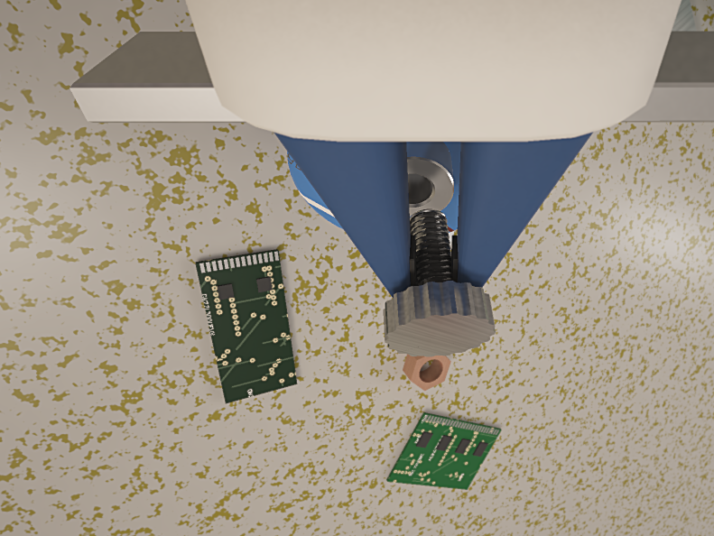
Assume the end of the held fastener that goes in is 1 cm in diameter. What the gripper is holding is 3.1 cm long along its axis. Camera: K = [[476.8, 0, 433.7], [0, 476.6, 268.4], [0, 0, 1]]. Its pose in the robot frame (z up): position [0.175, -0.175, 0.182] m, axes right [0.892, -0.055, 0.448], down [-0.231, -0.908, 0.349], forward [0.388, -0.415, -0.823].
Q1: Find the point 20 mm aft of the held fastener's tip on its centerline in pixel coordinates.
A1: (435, 291)
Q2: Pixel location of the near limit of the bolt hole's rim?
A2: (412, 175)
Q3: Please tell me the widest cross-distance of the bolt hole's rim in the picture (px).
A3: 40
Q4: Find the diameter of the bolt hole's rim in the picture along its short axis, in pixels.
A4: 30
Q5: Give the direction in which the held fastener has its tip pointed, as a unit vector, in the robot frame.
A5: [0.30, 0.58, -0.75]
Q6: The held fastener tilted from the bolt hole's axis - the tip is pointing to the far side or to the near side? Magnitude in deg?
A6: 9° to the near side
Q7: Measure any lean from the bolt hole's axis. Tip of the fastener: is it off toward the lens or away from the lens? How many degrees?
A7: Toward the lens, 9°
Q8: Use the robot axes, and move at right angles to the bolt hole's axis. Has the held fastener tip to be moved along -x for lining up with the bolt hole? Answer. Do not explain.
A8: Yes
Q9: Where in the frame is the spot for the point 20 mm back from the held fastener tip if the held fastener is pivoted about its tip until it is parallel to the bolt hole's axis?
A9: (430, 284)
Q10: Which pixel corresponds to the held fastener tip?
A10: (427, 220)
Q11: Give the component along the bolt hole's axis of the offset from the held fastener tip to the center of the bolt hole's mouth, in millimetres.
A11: 10
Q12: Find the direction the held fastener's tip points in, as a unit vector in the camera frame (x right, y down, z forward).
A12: [-0.10, -0.86, 0.50]
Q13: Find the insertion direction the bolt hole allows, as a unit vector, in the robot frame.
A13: [0.38, 0.45, -0.81]
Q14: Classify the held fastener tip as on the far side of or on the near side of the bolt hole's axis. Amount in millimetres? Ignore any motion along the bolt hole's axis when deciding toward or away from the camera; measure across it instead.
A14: 0 mm
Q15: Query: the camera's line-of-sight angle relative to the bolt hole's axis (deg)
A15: 42
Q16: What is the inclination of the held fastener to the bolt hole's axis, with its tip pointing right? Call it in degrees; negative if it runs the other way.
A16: -3
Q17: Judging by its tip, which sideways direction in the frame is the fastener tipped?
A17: Left
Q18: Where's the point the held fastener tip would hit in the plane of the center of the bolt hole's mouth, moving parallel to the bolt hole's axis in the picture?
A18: (425, 191)
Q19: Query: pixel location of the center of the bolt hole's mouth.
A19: (412, 191)
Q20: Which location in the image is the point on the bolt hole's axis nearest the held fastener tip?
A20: (413, 220)
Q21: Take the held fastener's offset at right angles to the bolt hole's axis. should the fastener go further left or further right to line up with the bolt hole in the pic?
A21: further left
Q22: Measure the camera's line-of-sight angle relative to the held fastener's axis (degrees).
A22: 54
